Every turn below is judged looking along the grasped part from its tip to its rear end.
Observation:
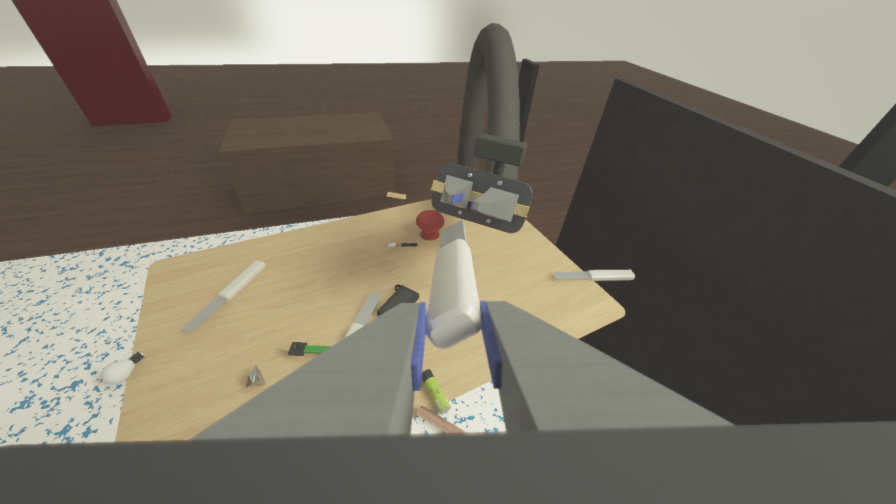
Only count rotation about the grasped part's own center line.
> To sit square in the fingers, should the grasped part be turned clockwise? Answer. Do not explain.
No
